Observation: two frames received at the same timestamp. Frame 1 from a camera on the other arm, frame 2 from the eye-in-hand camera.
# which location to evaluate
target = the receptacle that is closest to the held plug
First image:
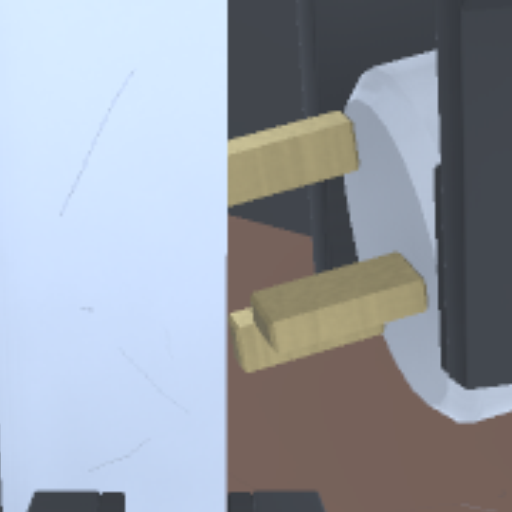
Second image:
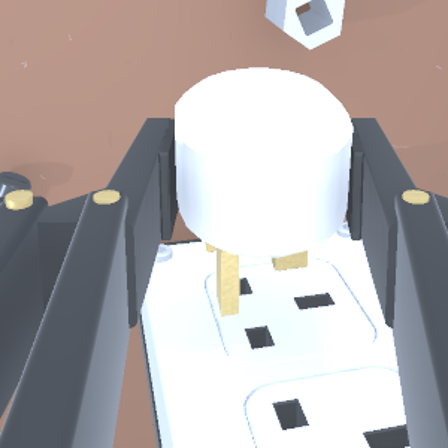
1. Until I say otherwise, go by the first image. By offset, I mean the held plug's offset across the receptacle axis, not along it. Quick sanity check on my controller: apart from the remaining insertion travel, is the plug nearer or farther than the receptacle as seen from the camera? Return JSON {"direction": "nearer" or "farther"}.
{"direction": "farther"}
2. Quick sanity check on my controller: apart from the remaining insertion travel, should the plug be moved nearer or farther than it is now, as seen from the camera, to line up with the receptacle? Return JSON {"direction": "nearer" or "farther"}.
{"direction": "nearer"}
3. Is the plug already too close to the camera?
No
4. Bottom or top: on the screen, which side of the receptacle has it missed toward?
top
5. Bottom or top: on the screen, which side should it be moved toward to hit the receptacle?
bottom
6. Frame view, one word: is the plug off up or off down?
up
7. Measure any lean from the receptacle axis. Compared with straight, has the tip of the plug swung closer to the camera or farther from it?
farther
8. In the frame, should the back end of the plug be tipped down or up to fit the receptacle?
down
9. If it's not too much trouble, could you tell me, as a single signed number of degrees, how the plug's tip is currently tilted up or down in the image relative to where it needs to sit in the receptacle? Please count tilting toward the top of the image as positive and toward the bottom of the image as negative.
-9°
